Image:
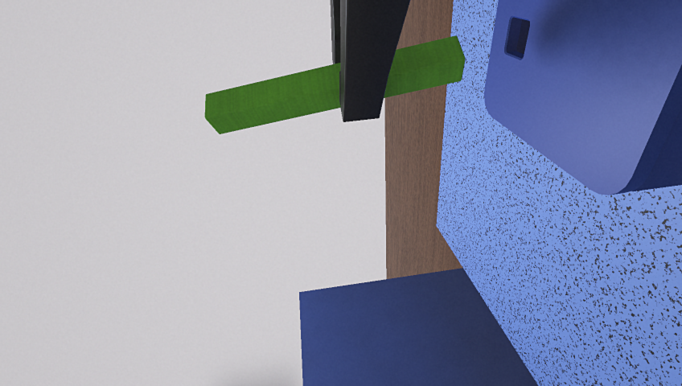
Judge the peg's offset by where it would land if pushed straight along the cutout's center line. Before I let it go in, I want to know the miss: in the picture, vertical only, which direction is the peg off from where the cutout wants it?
Down
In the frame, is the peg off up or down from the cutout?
down
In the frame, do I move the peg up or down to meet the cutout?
up
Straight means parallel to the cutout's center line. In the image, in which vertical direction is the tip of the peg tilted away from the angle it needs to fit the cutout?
Up
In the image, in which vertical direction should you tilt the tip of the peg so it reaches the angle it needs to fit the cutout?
Down
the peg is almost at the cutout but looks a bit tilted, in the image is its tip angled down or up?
its tip is angled up.
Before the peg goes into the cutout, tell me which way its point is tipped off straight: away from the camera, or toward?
Toward
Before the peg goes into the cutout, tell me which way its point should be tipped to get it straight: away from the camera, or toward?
Away
